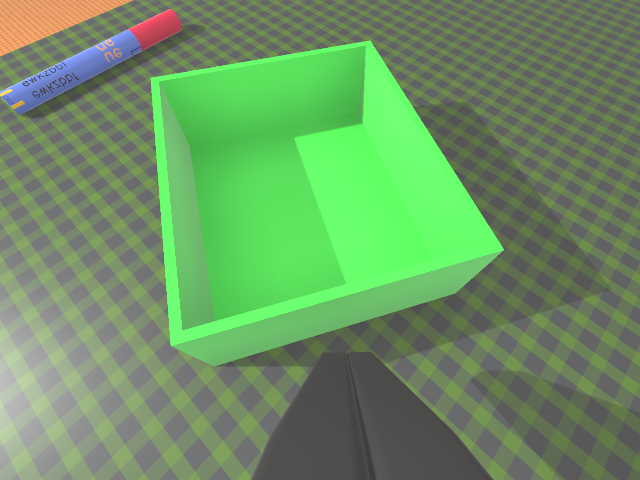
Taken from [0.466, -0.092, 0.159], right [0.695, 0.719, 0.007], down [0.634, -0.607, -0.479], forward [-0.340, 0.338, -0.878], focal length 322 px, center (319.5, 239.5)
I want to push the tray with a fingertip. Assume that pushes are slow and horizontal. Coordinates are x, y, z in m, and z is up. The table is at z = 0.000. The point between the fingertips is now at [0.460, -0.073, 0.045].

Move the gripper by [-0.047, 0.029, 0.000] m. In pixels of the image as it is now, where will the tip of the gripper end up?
[312, 221]

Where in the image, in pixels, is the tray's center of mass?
[301, 192]

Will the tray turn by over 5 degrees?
No
